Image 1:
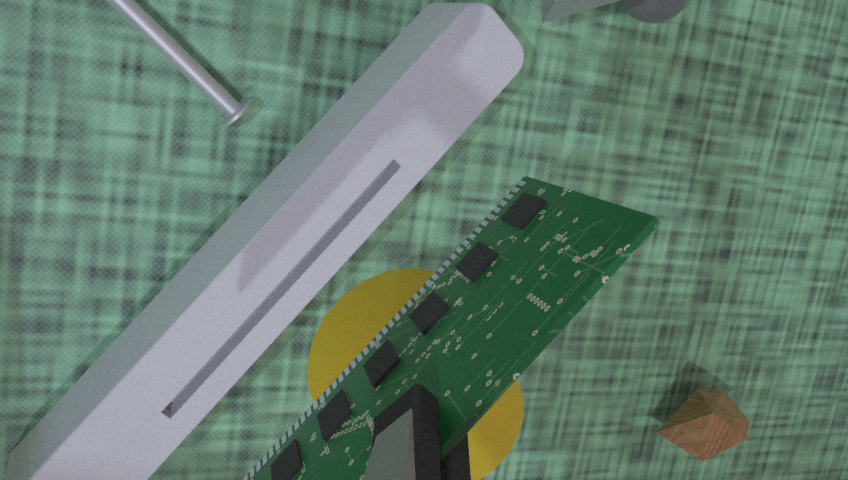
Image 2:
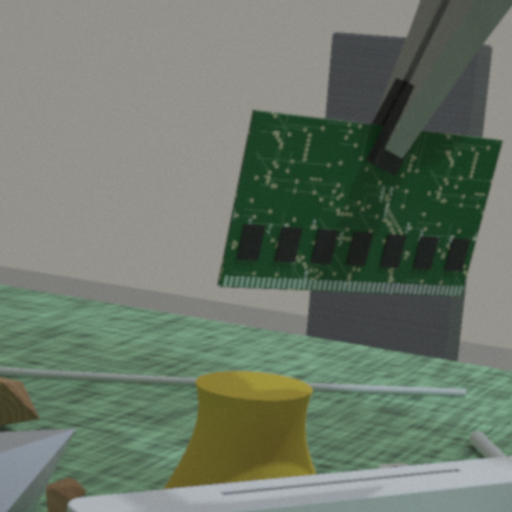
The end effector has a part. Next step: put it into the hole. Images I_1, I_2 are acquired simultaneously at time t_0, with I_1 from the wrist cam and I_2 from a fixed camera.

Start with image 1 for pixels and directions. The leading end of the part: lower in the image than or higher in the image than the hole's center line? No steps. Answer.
Higher

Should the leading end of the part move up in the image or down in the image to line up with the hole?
Down

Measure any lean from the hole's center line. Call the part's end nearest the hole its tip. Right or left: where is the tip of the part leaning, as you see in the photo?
right

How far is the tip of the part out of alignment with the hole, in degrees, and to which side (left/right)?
9 degrees, right

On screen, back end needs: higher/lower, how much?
Lower, 5°

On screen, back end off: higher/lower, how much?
Higher, 5°
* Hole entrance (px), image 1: (283, 287)
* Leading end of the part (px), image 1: (374, 342)
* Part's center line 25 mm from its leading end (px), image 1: (396, 381)
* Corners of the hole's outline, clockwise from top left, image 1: (391, 161), (399, 168), (172, 416), (163, 410)
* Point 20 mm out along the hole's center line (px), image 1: (299, 309)
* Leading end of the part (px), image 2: (346, 291)
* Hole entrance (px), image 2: (347, 480)
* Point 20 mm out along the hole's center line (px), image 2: (352, 427)
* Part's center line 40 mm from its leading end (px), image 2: (372, 179)
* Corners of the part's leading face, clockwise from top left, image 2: (224, 285), (453, 295), (455, 296), (226, 287)
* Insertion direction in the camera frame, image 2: [-0.09, 0.98, 0.20]
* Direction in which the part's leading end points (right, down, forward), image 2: [-0.21, 0.92, 0.32]
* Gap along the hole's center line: 70 mm
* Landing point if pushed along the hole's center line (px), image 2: (328, 486)
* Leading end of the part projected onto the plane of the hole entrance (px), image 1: (298, 254)

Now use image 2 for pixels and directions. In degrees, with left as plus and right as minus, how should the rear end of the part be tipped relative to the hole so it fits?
+8°
